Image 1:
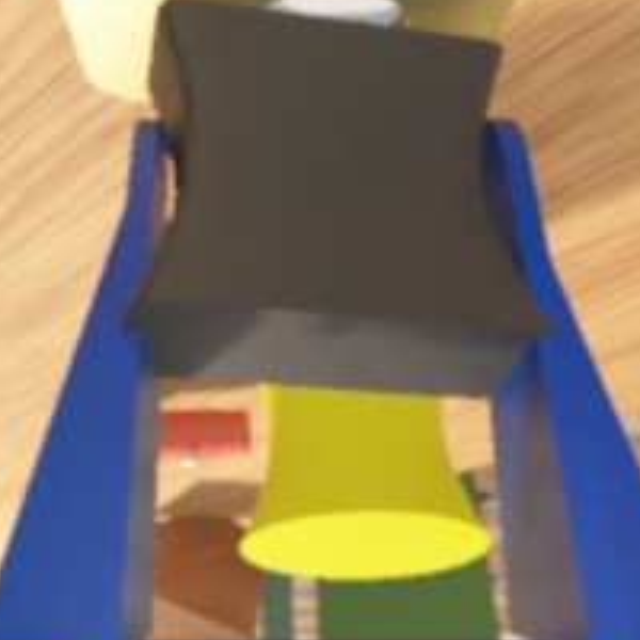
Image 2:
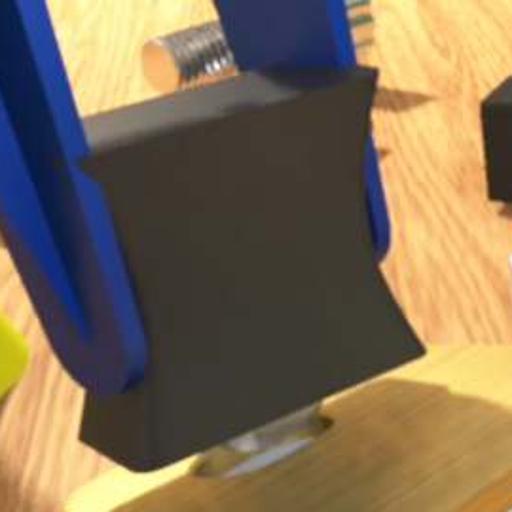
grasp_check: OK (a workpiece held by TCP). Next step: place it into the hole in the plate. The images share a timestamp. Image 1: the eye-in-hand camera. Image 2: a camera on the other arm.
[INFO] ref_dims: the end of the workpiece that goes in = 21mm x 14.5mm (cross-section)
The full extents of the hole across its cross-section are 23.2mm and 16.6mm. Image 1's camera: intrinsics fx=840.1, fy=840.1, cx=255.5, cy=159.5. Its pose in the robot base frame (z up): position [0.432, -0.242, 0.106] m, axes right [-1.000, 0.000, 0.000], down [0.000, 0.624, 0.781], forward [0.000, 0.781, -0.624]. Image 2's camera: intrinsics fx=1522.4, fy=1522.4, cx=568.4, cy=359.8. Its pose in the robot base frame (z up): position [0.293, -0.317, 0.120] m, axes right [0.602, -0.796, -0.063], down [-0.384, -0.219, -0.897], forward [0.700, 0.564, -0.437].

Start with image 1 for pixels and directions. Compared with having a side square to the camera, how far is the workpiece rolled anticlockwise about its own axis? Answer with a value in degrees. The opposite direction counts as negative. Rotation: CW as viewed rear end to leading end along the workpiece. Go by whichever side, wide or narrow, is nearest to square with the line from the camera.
-16
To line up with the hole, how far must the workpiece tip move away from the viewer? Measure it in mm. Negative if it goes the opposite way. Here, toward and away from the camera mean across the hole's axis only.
-0.6
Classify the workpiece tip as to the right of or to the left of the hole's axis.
left
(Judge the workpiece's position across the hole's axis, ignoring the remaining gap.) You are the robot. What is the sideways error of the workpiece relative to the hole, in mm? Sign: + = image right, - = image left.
-1.8 mm
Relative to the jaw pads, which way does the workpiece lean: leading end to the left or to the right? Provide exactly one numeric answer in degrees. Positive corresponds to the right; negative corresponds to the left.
0
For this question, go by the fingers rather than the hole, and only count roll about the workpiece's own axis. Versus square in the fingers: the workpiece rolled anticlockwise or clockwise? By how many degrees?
clockwise, 11°
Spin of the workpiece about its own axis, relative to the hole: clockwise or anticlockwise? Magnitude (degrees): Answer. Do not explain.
clockwise, 11°
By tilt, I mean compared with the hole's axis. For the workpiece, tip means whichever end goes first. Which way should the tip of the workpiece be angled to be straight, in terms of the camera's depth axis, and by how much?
Toward the camera, 9°
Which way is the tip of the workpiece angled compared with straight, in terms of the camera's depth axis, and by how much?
Away from the camera, 9°
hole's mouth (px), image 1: (329, 30)
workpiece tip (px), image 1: (318, 40)
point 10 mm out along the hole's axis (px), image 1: (332, 87)
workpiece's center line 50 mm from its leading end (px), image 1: (334, 352)
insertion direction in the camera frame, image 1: [0.00, -0.90, 0.44]
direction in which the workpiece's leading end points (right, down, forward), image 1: [0.00, -0.82, 0.57]
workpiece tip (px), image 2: (266, 430)
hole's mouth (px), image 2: (263, 442)
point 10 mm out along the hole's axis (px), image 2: (243, 381)
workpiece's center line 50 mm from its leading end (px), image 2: (195, 107)
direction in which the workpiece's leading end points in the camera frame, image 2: [0.12, 0.91, 0.39]
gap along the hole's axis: 1.2 mm
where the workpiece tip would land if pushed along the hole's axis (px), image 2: (268, 437)
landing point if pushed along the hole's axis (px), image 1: (318, 33)
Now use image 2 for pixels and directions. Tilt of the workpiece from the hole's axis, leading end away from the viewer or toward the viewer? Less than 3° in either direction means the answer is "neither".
away
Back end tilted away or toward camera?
toward
